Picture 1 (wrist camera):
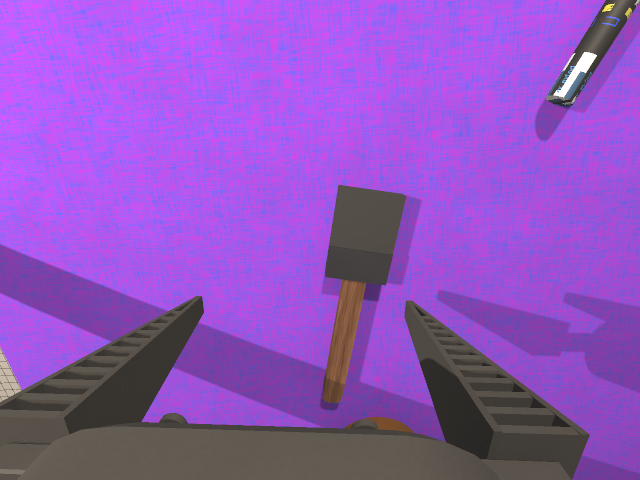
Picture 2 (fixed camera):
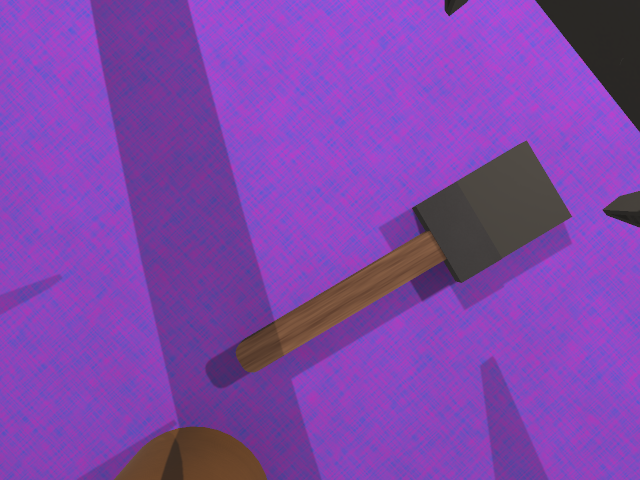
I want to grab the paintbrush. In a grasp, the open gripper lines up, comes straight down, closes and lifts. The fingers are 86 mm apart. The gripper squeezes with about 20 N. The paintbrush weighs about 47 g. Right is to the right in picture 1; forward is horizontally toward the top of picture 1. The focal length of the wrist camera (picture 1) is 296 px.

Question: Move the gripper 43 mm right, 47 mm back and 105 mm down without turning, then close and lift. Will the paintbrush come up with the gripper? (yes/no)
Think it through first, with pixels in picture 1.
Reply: Open fingertips: (315, 288) and (422, 290)
Their height above the table: 9 mm
Way in: clear.
The fingers overlap it by 3 mm from their tips.
Width at the pads: 18 mm
Once gripped, the pads press on it head-on.
Weight: about 47 g
Center of mass: (353, 283), 4 mm horizontally from the middle of where it's gripped
The pads can hold that.
Answer: yes

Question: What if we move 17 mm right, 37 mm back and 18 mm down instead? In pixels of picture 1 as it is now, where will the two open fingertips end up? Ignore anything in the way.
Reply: (258, 348) and (423, 352)

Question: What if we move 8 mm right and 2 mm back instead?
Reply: (221, 308) and (423, 312)
